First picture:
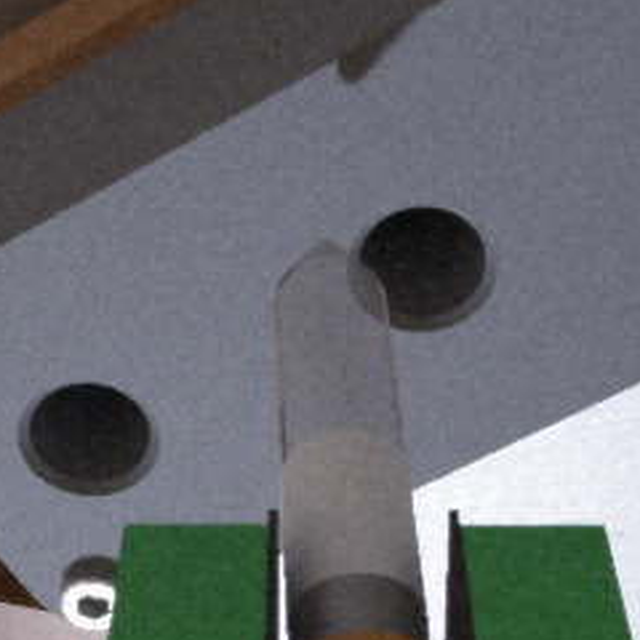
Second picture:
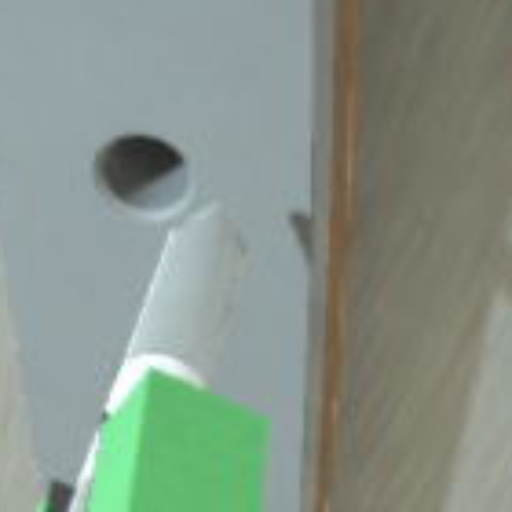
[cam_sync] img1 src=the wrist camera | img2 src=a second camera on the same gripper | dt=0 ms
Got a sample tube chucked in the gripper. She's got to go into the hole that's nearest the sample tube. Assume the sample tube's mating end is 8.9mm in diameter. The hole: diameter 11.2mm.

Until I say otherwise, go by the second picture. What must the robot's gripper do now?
Shift the sample tube 9.7 mm to the left and 6.5 mm further from the camera. Then push it straight in.
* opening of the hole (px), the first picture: [422, 268]
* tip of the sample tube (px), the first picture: [324, 251]
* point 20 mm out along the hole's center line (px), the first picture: [434, 400]
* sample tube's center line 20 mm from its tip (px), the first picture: [337, 394]
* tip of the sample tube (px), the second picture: [219, 209]
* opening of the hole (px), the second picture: [144, 178]
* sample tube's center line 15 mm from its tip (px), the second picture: [193, 291]
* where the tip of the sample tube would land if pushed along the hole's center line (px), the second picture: [233, 162]
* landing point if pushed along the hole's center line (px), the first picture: [323, 187]
